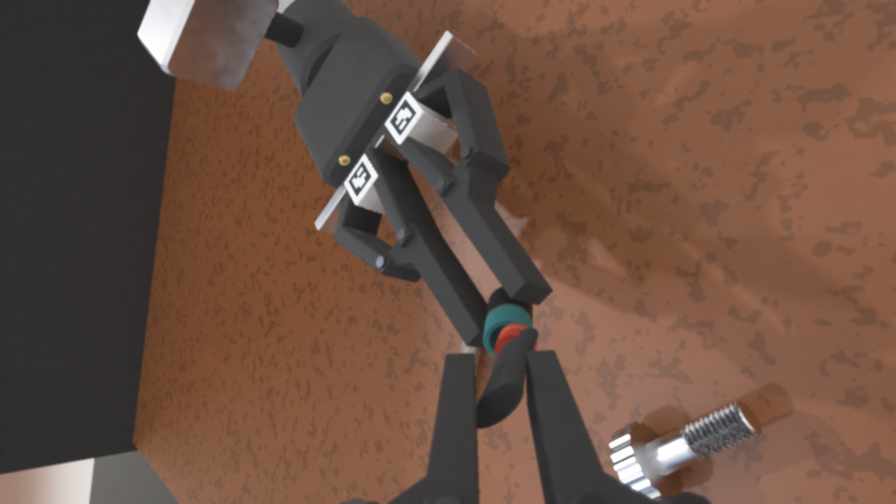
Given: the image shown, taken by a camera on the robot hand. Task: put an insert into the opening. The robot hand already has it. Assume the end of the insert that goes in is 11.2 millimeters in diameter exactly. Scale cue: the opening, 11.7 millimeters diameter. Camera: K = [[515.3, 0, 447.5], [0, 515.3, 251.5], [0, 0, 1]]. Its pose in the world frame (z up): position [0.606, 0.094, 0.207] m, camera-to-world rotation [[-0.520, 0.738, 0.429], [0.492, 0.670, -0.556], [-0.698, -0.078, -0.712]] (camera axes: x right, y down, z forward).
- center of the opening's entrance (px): (508, 341)
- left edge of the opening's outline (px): (489, 340)
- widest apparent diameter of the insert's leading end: 27 px
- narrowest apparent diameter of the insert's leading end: 24 px
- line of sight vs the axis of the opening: 32.9°
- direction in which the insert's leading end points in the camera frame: [0.27, -0.29, 0.92]
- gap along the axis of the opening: 2.5 mm
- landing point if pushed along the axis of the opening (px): (519, 331)
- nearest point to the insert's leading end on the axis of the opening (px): (507, 345)
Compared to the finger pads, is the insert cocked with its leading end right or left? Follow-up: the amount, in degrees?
13.8° right
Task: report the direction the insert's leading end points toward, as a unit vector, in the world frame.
[0.04, -0.57, -0.82]
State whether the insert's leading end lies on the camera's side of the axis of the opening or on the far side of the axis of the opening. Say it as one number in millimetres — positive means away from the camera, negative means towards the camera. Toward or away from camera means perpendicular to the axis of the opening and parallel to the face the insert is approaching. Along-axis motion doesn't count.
-3.7
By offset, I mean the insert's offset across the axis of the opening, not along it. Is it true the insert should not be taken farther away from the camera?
No
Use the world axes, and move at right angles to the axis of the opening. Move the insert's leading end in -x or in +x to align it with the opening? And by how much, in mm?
4.9 mm +x
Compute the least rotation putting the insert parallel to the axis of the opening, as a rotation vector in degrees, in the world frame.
[-10, 0, -1]
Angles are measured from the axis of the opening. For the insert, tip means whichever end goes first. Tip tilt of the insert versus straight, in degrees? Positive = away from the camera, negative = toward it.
+5.9°
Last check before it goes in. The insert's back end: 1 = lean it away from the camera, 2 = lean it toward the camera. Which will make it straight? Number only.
1
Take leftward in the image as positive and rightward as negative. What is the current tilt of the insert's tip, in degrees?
-7.8°
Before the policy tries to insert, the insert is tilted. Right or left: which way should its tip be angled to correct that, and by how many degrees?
Left, 7.8 degrees
